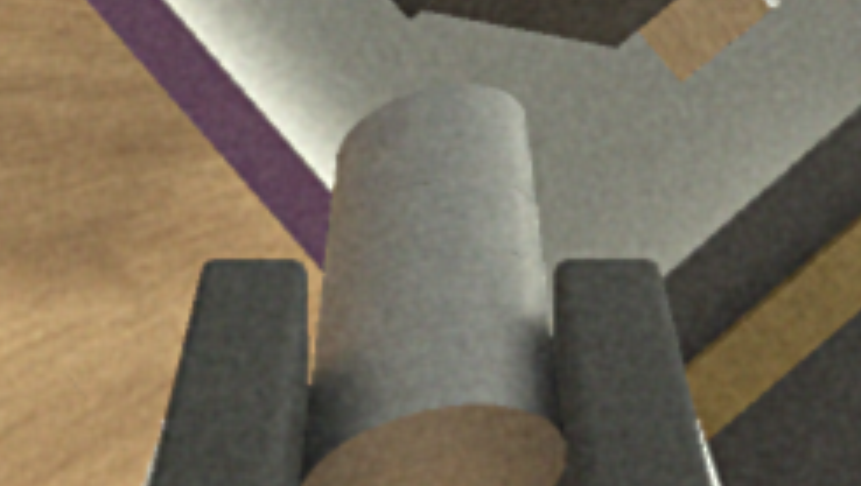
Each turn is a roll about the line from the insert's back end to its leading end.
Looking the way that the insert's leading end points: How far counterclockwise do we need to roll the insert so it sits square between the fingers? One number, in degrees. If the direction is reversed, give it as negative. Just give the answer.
-19
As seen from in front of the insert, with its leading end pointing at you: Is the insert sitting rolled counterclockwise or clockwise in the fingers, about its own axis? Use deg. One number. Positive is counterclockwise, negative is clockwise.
-19
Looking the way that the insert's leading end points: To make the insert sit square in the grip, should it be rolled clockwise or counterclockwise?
clockwise
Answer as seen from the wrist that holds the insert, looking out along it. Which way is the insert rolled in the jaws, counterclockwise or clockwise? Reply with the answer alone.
counterclockwise
